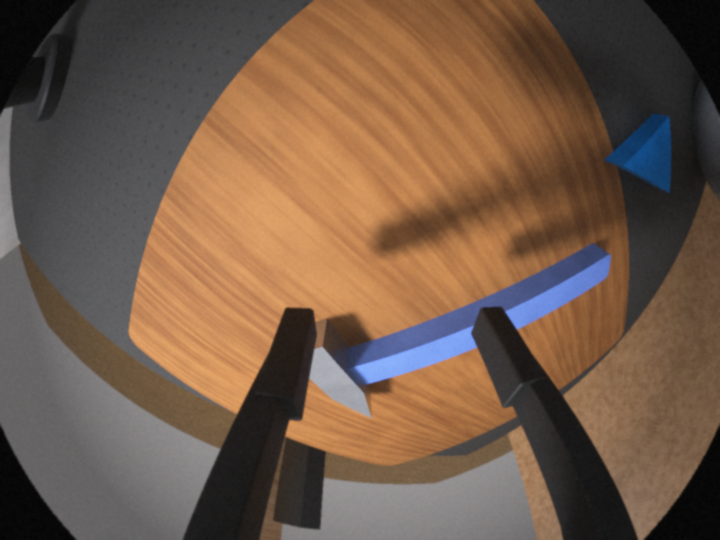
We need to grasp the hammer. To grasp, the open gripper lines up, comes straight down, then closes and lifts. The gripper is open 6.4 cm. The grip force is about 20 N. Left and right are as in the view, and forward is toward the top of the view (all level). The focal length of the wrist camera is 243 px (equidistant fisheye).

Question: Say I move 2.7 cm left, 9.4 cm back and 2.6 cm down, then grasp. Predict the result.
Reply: It's held firmly, and lifts cleanly.

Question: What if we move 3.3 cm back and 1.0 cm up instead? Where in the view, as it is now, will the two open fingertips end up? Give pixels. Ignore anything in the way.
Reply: (322, 391) and (460, 387)

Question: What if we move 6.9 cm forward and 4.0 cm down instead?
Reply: (320, 130) and (465, 139)

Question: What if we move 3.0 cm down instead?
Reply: (324, 281) and (453, 282)

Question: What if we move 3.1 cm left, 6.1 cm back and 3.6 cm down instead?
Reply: (288, 351) and (384, 354)
